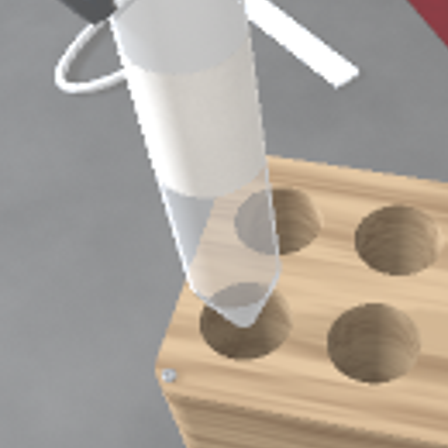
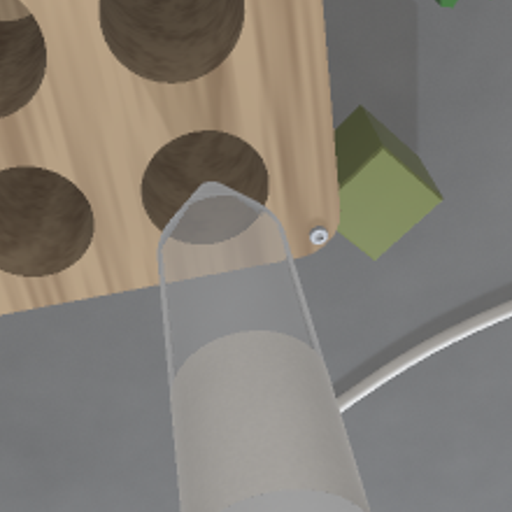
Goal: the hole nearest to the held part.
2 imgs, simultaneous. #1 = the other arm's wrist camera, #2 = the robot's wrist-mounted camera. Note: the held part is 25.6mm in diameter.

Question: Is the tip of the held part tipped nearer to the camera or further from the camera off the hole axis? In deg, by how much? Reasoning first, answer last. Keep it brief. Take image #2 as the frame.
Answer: Tip at [210, 194]
50 mm back along its center line: [239, 337]
If it were straight, that would be at [239, 337]
The difference has a component of 0.1 px further from the camera
At about 4.5 px/mm, that's 0.1 / 4.5 = 0.0 mm
Its tail end leans asin(0.0 / 50) = 0° that way
=> 0°

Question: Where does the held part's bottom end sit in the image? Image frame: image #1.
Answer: [244, 318]

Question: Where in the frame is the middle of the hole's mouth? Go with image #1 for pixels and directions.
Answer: [246, 320]

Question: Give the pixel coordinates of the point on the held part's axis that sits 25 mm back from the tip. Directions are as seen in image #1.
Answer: [232, 265]

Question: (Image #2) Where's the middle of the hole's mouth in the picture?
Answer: [205, 189]

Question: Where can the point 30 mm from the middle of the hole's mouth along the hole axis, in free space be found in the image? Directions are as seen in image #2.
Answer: [220, 266]

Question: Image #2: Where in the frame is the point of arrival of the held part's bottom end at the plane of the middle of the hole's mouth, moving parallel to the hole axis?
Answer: [209, 189]

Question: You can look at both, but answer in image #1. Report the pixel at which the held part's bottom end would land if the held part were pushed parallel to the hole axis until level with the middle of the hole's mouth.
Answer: [245, 322]

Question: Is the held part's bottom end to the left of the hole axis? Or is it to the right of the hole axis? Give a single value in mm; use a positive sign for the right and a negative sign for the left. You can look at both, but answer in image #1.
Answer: -0.5
